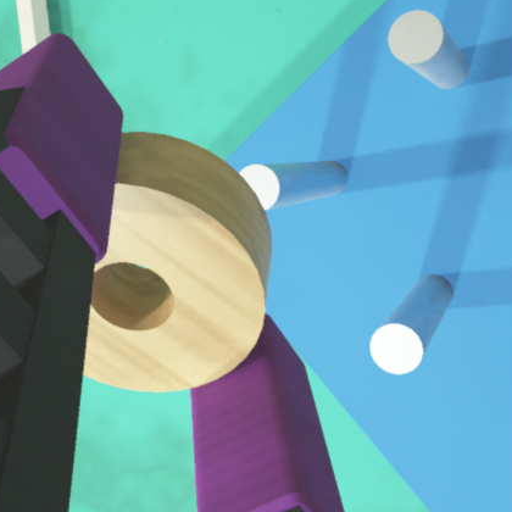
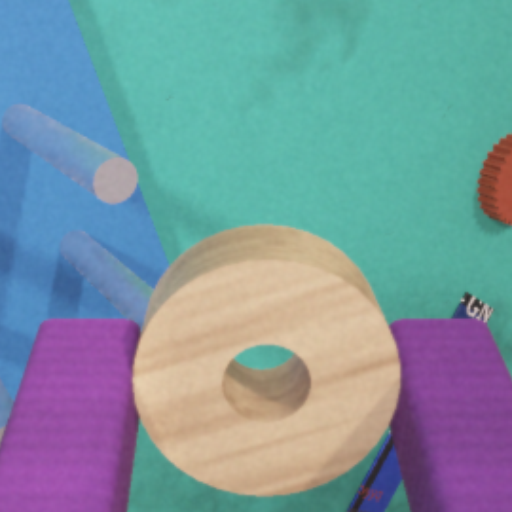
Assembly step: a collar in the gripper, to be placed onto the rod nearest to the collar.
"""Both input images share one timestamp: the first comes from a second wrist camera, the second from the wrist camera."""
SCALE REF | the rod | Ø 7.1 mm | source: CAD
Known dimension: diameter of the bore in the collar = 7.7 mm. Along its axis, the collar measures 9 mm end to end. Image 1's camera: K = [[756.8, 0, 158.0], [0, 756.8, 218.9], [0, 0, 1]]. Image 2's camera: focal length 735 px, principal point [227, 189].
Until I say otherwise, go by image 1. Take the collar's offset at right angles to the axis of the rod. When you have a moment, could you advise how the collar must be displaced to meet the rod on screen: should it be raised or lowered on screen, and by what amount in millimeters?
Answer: Raised, 3.5 mm
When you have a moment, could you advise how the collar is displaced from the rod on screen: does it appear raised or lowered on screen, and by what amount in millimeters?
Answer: Lowered, 3.5 mm
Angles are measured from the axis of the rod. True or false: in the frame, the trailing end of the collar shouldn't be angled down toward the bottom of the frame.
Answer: True
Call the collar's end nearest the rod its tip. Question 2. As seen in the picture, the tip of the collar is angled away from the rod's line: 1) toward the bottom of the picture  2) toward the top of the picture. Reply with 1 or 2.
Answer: 2
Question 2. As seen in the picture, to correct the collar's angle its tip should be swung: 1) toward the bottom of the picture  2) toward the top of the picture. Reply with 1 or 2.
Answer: 1
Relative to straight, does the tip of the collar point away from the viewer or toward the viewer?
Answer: away
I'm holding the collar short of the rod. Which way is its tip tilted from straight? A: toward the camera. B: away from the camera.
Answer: B
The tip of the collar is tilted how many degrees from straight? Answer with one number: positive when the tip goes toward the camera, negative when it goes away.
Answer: -6.8°
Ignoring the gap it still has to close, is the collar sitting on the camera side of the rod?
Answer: Yes
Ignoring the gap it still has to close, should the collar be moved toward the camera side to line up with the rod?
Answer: No
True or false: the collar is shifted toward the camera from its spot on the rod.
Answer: True
